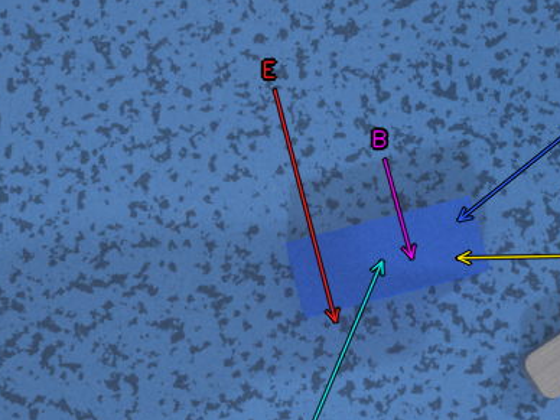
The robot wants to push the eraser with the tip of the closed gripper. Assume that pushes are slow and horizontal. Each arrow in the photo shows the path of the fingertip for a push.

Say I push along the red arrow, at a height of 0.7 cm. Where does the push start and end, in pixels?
From (274, 89) to (335, 321)

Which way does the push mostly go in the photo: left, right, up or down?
down

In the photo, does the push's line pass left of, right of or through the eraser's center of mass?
Left of it

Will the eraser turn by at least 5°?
Yes
